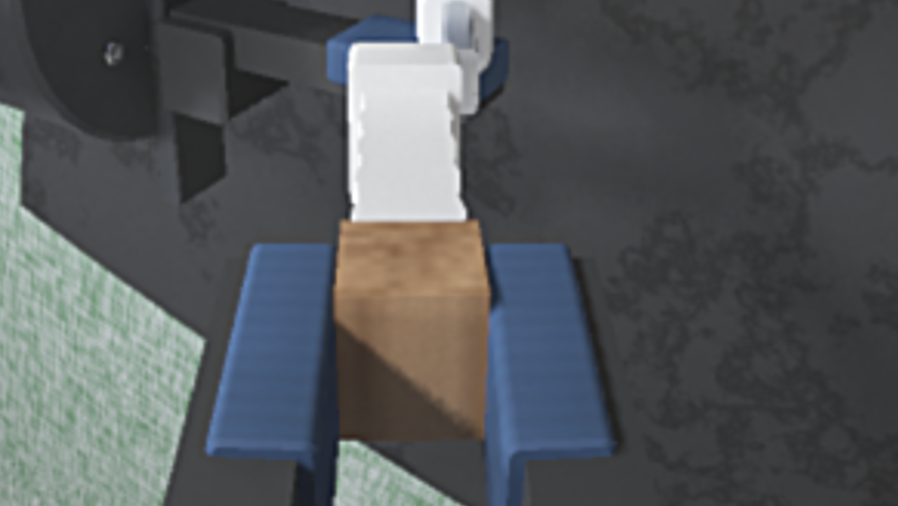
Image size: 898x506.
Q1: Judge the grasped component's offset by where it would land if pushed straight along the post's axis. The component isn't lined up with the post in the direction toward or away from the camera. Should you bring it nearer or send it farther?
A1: Nearer
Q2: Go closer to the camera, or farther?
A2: Closer.
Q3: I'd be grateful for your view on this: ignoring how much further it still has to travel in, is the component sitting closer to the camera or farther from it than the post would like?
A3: farther
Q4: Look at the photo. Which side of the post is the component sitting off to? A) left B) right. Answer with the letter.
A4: A
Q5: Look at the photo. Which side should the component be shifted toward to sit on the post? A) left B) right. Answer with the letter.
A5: B
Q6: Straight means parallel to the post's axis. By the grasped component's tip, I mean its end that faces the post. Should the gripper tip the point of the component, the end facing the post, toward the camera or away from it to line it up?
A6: Toward the camera
